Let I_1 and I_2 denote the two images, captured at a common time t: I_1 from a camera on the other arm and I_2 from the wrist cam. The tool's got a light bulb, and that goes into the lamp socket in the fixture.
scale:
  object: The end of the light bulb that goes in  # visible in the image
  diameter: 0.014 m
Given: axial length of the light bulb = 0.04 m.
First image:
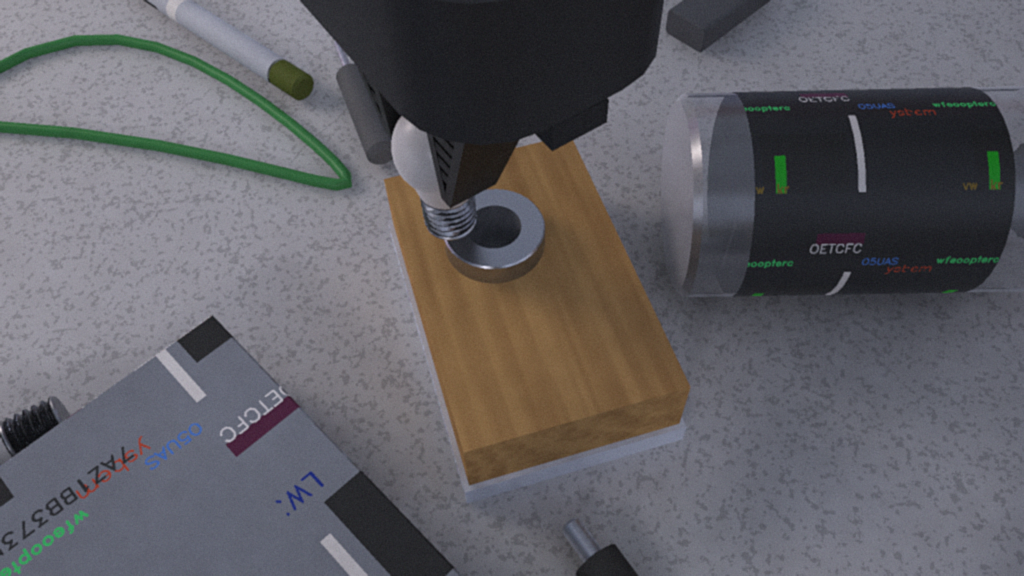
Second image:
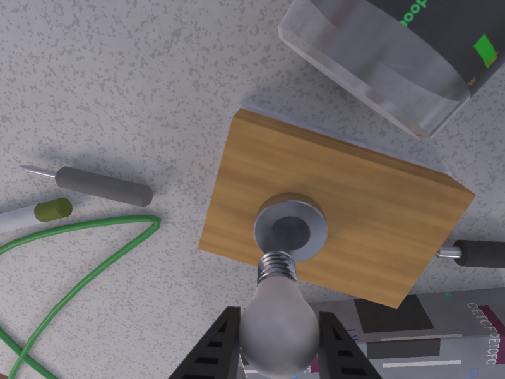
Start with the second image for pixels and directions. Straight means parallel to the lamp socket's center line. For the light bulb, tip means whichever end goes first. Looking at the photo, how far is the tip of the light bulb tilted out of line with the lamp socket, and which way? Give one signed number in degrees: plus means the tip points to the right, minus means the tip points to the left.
-2°
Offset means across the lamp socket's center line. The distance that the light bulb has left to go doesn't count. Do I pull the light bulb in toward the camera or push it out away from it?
Pull it in toward the camera, 9.9 mm.
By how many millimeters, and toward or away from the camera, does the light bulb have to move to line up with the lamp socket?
9.9 mm toward the camera.
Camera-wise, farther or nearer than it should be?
Farther
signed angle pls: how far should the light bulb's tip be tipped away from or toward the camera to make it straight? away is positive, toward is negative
+2°
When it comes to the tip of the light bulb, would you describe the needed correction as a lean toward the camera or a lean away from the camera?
Away
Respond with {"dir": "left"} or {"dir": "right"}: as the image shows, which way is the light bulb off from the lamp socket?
{"dir": "left"}
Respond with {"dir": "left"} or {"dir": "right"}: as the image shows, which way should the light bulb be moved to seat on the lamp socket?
{"dir": "right"}
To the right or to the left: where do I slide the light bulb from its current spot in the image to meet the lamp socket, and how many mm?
To the right, 5.0 mm
